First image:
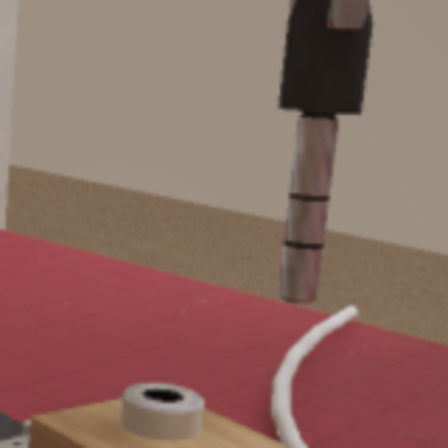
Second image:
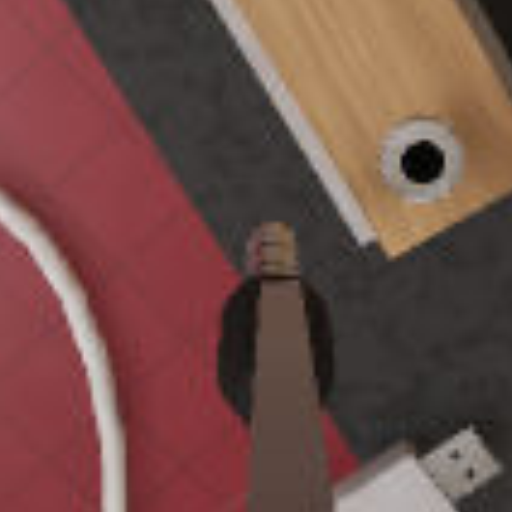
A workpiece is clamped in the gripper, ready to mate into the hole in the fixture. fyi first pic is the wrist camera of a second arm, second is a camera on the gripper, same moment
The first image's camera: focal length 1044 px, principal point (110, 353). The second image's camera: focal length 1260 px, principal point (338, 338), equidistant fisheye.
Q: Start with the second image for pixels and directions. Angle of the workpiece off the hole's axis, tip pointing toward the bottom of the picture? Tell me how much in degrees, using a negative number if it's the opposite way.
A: -2
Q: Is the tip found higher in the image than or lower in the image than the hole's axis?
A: lower
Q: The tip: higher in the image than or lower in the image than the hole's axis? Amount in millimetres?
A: lower, 8 mm
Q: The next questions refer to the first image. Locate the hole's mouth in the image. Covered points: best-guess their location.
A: (163, 395)
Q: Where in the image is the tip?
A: (296, 301)
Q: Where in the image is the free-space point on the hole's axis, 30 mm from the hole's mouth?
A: (184, 203)
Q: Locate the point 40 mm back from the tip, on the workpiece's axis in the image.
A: (327, 44)
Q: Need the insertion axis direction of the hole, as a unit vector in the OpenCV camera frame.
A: [-0.09, 0.95, 0.29]
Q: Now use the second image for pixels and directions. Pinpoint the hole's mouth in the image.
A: (423, 162)
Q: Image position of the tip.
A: (272, 242)
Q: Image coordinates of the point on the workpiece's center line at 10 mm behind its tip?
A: (273, 266)
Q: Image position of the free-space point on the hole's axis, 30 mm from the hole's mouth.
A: (449, 215)
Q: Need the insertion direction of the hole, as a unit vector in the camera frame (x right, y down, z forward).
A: [-0.05, -0.35, 0.93]
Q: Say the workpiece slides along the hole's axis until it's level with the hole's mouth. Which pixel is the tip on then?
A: (272, 215)
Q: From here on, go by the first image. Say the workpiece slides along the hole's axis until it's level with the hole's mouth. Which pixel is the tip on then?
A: (284, 383)
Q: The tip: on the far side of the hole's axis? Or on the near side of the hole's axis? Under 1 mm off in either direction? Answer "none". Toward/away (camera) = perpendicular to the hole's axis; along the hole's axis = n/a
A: far side
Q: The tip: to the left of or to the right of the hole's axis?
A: right
